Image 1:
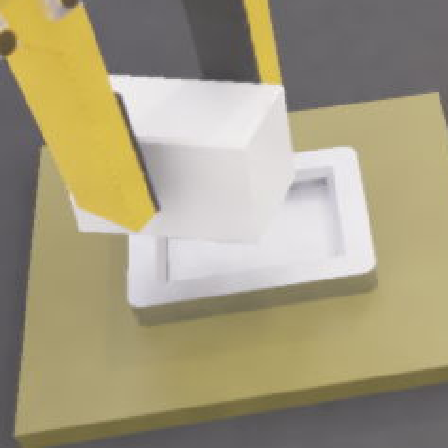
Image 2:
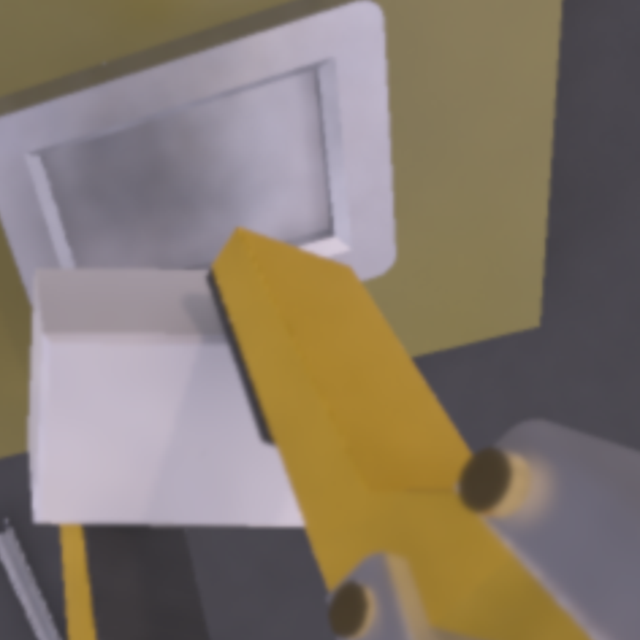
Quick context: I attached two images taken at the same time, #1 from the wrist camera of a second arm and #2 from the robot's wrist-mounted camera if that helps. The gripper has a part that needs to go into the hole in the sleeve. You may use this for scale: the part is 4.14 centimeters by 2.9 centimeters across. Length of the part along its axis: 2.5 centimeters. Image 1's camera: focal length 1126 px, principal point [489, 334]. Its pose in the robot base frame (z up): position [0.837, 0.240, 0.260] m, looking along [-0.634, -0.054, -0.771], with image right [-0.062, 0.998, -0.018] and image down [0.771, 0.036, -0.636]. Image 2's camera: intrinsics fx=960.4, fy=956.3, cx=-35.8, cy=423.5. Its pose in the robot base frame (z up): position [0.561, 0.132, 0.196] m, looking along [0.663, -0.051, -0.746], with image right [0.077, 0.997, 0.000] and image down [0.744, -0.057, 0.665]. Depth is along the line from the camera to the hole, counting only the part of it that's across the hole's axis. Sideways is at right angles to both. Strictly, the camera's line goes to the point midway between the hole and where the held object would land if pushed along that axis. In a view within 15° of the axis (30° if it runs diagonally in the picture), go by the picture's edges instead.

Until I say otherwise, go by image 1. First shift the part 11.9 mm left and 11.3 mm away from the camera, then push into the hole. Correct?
No. That move goes the wrong way. Swing the part's tail end 5° left and 12° toward the camera, pivoting on its leading end. Roll it 19° counterclockwise, as seen from its tail end. Shift the part 11.9 mm right and 11.3 mm away from the camera. Then slide it straight in.

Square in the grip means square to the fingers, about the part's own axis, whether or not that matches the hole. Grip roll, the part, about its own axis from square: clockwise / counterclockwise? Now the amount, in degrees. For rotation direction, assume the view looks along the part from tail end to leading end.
counterclockwise, 21°

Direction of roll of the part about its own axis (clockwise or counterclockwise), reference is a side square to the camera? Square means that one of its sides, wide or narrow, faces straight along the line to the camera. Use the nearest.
clockwise
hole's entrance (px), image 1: [248, 221]
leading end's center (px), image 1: [191, 206]
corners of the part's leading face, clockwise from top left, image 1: [133, 171], [291, 182], [256, 244], [86, 232]
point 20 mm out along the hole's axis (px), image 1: [233, 162]
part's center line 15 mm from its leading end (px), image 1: [180, 148]
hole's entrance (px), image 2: [194, 203]
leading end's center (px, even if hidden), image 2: [165, 356]
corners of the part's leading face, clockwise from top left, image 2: [40, 272], [310, 274], [280, 434], [34, 431]
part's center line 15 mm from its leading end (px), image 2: [183, 402]
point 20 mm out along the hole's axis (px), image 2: [219, 272]
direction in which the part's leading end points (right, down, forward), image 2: [0.02, -0.49, 0.87]
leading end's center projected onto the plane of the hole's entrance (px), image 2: [147, 285]
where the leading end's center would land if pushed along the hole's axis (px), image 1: [209, 264]
